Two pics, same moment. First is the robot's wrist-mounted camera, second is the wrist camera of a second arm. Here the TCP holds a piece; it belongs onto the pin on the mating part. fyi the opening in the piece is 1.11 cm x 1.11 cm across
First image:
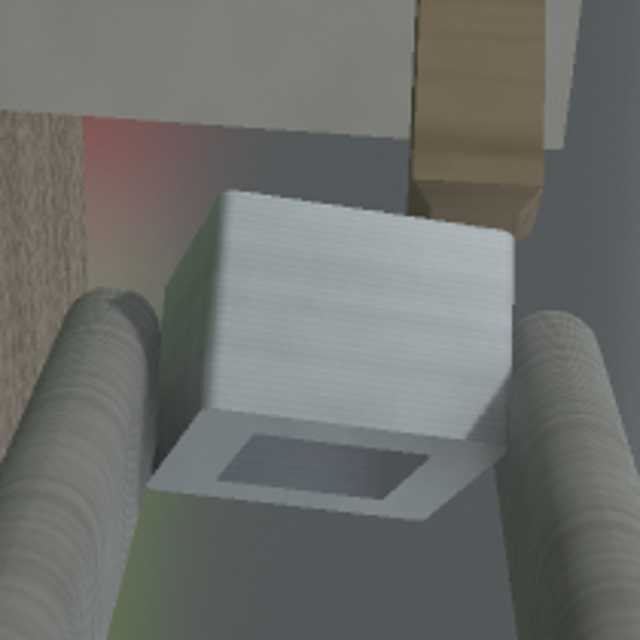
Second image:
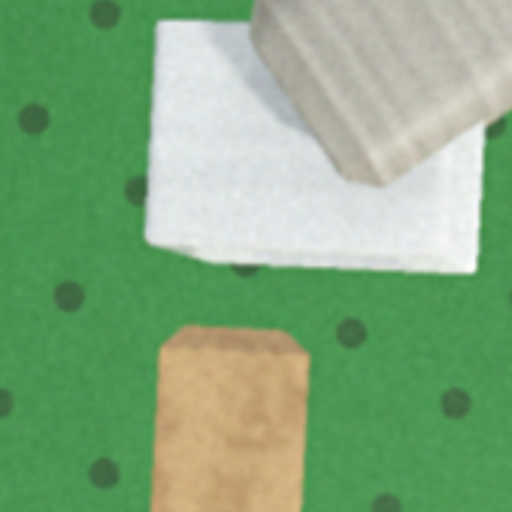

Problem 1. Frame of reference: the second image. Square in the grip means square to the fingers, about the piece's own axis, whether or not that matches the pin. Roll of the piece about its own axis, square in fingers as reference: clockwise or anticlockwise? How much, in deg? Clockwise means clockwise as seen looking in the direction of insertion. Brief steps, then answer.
Across its leading end, its midline runs from [177, 252] to [462, 265]
Square in the fingers, that would run from [173, 250] to [461, 267]
So it's rolled about 14° clockwise
Answer: Clockwise, 14 degrees

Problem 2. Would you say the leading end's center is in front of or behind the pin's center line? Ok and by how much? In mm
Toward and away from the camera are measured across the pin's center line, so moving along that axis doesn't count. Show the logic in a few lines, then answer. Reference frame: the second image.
The second image: leading end at [317, 259], pin at [233, 329]
The first image: leading end at [333, 260], pin at [472, 226]
Let g be the gap along the axis, d the offset away from the second image's camera, and s the offset to the right in the second image
s ≈ 5.1 mm
In the second image it looks 4.9 mm out along the axis: 1.0 g - 0.02 d = 4.9
In the first image it looks -9.0 mm across the axis (right is positive): -0.99 d + 0.11 s = -9.0
Solving: g = 5.1 mm, d = 9.7 mm
Answer: Behind, 9.7 mm

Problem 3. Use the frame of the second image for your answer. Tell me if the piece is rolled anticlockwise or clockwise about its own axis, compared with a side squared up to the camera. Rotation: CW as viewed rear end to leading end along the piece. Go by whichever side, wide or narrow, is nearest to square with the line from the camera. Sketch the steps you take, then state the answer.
Across its leading end, its midline runs from [177, 252] to [462, 265]
Square to the camera, that would run from [173, 251] to [462, 266]
So it's rolled about 10° clockwise
Answer: Clockwise

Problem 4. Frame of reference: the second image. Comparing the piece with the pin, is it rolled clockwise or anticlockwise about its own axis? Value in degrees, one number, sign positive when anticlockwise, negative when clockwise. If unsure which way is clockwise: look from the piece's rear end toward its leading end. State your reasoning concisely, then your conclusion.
Across its leading end, its midline runs from [177, 252] to [462, 265]
Matched to the pin, that would run from [173, 250] to [461, 267]
So it's rolled about 14° clockwise
Answer: -14
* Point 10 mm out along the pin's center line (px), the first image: [468, 367]
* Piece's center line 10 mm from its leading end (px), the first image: [324, 409]
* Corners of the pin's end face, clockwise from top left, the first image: [431, 207], [520, 212], [512, 244], [426, 239]
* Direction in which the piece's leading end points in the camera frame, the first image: [0.04, -0.88, 0.47]
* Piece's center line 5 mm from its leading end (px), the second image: [322, 182]
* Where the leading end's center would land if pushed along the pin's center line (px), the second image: [313, 337]
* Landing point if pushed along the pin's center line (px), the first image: [337, 187]

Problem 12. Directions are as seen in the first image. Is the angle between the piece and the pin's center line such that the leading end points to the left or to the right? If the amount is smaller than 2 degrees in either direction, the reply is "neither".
neither

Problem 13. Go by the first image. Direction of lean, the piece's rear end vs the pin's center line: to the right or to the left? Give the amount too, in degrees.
0 degrees

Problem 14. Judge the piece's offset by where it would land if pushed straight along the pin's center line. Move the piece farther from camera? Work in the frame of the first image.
Yes
